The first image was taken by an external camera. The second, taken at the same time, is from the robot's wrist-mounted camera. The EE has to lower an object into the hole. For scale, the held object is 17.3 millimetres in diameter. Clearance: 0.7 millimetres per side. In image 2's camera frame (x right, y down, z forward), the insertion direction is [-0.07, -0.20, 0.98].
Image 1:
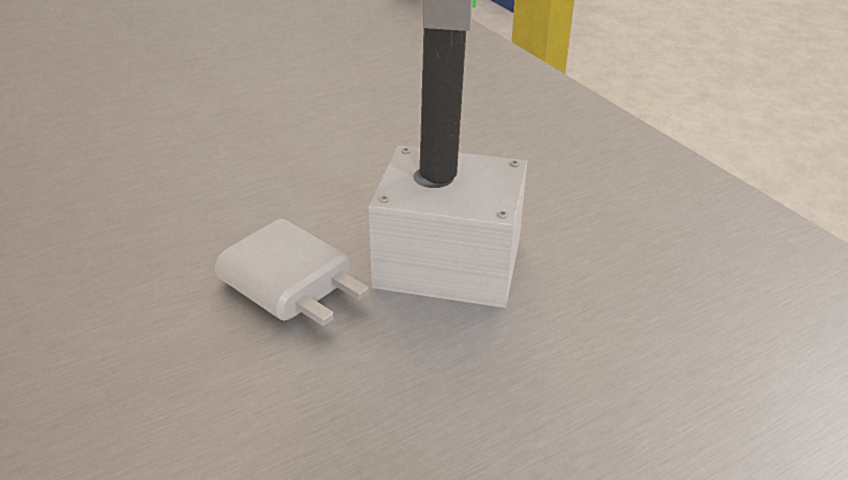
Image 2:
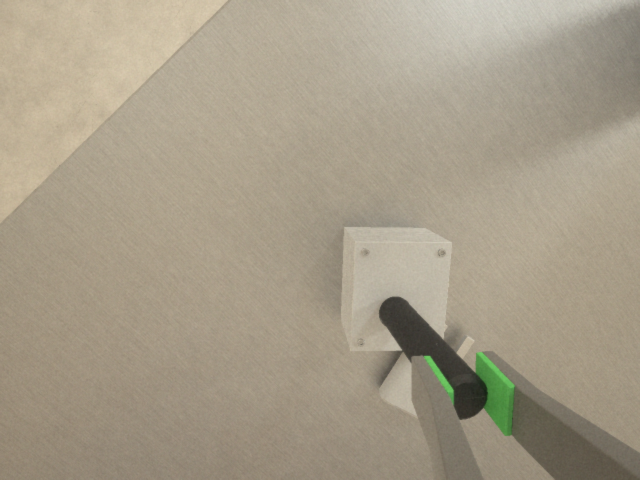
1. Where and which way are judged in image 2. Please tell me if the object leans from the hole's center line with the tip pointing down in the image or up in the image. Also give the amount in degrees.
Down, 1°
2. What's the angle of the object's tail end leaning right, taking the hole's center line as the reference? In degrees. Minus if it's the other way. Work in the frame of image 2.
2
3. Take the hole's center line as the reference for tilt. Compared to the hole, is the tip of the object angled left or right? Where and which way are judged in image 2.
Left.
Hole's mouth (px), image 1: x=433, y=176
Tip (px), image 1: x=438, y=175
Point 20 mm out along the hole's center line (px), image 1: x=434, y=138
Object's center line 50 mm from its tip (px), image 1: x=442, y=76
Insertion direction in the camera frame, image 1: [-0.01, 0.80, 0.60]
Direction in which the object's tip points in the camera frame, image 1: [-0.03, 0.77, 0.63]
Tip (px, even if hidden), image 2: x=393, y=310
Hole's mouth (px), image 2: x=395, y=313
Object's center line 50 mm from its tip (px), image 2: x=425, y=349
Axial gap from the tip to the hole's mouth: 0 mm
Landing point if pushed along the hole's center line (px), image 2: x=393, y=309
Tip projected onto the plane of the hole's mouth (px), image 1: x=438, y=175
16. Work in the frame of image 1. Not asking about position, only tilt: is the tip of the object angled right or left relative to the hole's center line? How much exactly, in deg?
Left, 1°
